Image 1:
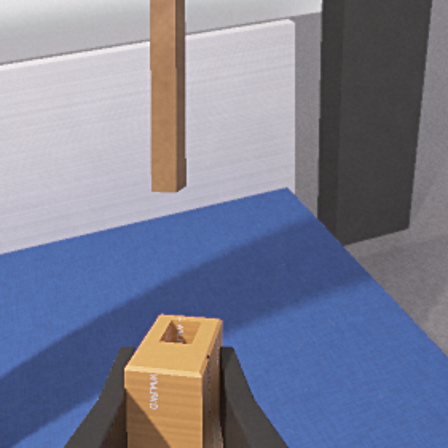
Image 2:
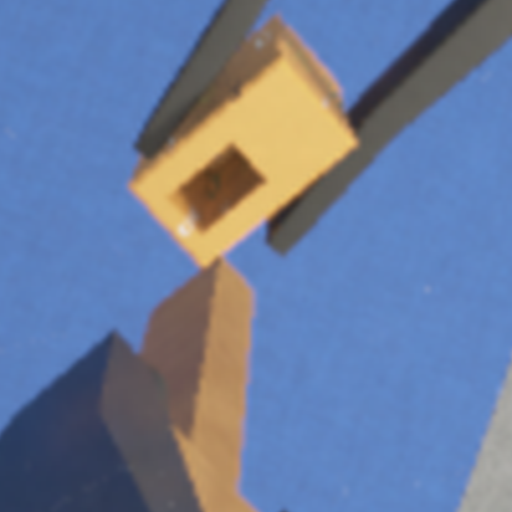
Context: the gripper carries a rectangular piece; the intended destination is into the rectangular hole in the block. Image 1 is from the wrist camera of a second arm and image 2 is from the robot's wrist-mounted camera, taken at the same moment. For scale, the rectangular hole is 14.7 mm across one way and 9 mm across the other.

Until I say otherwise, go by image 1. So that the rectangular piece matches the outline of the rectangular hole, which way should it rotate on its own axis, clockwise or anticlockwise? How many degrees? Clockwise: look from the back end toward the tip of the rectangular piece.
0°
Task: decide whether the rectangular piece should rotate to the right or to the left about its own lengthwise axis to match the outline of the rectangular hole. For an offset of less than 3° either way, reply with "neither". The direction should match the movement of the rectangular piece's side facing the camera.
neither
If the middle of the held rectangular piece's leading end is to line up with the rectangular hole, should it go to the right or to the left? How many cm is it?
Right, 0.3 cm
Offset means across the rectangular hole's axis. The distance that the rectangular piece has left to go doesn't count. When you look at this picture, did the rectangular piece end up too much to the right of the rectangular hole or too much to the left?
left
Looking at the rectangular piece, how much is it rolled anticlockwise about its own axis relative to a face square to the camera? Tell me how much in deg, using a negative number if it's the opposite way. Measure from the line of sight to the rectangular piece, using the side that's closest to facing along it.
-14
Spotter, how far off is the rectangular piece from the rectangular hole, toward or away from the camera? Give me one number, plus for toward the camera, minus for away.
-5 mm
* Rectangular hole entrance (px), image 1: (181, 331)
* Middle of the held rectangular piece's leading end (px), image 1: (169, 189)
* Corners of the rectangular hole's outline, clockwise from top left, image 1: (171, 319), (201, 322), (191, 344), (158, 341)
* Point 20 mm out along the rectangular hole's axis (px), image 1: (180, 260)
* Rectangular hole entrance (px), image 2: (216, 188)
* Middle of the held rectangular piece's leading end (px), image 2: (202, 300)
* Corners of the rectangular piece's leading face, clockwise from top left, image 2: (150, 309), (220, 253), (254, 290), (184, 345)
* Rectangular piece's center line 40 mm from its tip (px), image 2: (179, 425)
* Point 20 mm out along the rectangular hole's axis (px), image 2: (212, 222)
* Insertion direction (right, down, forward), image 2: [0.12, -0.27, 0.96]
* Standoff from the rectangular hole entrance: 3.9 cm
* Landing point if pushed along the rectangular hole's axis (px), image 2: (213, 221)
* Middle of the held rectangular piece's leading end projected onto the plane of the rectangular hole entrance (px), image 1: (170, 324)
